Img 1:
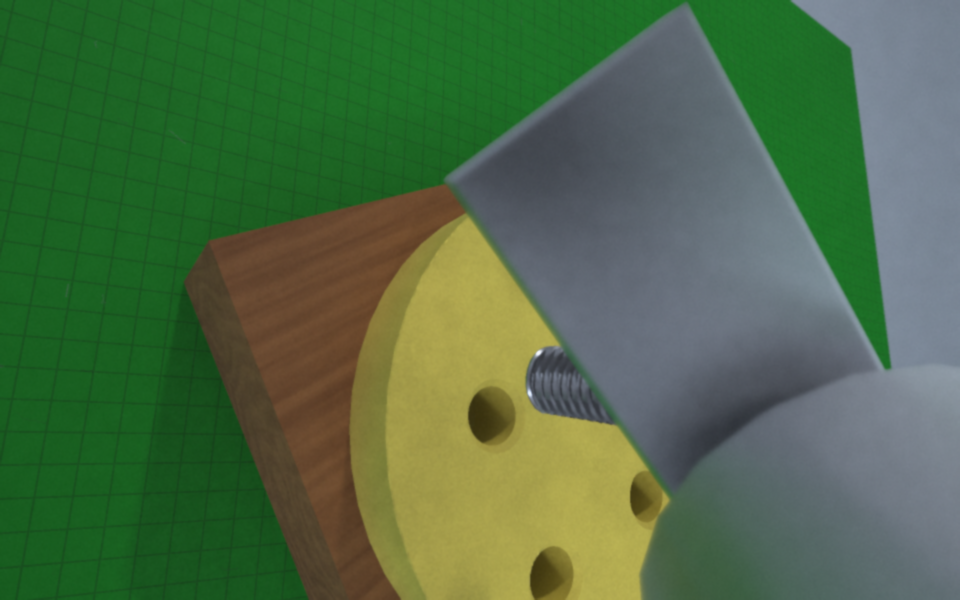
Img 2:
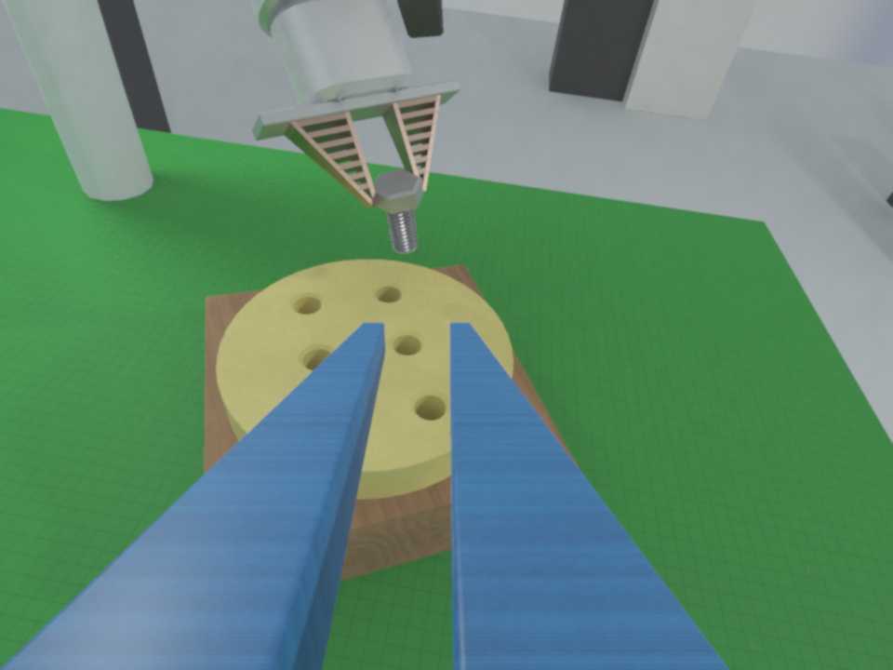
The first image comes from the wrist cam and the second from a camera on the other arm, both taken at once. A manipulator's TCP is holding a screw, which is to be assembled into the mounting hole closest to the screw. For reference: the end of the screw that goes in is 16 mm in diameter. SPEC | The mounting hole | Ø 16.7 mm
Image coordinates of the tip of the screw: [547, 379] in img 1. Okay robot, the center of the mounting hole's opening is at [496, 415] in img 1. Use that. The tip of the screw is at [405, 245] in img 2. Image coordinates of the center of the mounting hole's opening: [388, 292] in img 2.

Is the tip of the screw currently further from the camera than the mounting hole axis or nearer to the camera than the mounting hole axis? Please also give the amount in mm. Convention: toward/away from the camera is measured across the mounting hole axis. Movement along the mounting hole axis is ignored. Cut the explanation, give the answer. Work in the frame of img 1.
7.6 mm nearer

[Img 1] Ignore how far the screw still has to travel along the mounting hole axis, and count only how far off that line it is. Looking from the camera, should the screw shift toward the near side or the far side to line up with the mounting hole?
Far side
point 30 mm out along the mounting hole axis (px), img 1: [570, 416]
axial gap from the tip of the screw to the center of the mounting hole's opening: 31.2 mm
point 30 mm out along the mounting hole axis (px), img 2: [388, 252]

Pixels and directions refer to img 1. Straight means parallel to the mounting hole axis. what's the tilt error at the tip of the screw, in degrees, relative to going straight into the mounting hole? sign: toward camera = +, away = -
+6°
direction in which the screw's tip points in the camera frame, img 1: [-0.63, 0.02, 0.78]
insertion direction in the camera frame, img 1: [-0.54, 0.16, 0.83]
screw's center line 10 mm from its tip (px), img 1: [582, 383]
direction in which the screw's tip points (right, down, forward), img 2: [0.05, 0.65, 0.76]
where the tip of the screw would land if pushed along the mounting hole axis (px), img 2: [403, 286]
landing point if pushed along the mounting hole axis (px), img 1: [473, 384]

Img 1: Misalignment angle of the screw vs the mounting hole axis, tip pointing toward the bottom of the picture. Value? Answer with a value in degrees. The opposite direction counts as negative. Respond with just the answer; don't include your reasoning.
-7

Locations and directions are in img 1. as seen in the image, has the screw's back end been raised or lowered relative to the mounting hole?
it's been lowered.
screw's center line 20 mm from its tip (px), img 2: [401, 218]

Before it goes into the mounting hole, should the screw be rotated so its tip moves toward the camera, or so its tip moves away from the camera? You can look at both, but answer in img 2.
It should be rotated so its tip moves toward the camera.

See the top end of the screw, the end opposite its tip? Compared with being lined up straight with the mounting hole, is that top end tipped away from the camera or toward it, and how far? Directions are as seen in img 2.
Toward the camera, 5 degrees.
